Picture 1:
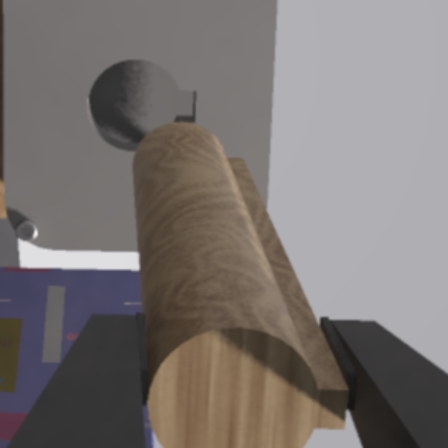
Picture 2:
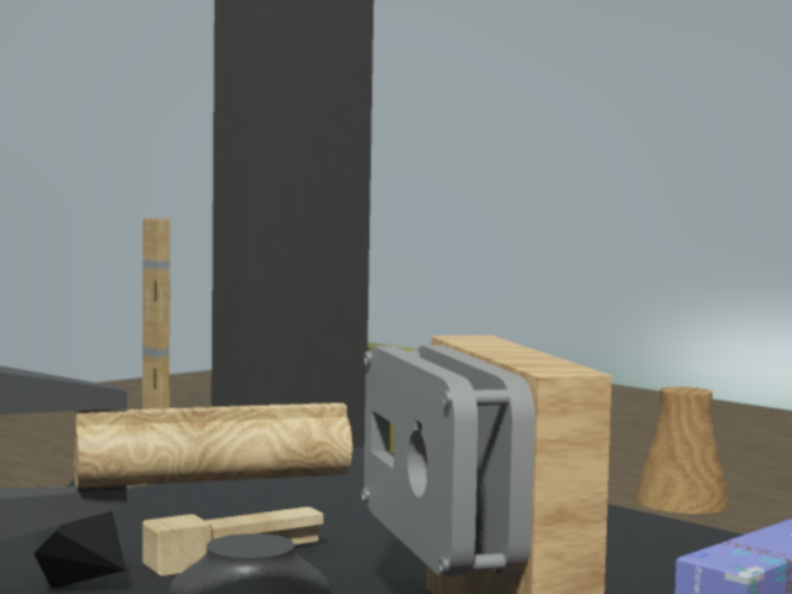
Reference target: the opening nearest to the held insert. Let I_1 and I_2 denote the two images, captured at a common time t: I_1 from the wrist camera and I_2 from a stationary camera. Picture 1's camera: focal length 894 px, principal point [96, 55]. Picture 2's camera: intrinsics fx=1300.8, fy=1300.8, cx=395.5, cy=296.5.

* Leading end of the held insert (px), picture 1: [179, 167]
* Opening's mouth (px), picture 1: [135, 105]
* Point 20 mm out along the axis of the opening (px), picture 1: [136, 126]
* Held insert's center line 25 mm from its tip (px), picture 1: [189, 211]
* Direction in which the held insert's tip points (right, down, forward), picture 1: [0.02, -0.20, 0.98]
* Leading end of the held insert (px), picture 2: [343, 444]
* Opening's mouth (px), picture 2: [417, 463]
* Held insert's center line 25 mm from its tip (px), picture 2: [269, 447]
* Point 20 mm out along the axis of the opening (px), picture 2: [361, 465]
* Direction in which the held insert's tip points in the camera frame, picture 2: [0.95, 0.00, 0.31]
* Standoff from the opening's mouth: 28.0 mm
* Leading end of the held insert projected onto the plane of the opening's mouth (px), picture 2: [423, 441]
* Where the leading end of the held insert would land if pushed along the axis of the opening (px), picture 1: [171, 133]

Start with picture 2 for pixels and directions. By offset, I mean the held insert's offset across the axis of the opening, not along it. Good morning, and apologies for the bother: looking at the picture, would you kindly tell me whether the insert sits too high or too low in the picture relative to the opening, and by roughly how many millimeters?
Too high, by 7.4 mm

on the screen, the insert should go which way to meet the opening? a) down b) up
a

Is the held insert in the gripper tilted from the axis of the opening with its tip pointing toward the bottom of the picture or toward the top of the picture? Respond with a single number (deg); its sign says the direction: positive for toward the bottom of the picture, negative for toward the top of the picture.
0

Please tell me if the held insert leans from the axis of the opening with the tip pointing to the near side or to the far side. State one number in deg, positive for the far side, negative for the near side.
2

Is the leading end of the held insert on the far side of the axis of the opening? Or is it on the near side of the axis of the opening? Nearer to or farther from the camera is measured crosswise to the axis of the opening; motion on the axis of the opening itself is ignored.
Near side

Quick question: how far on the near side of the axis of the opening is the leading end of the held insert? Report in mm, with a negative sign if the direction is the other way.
8.4
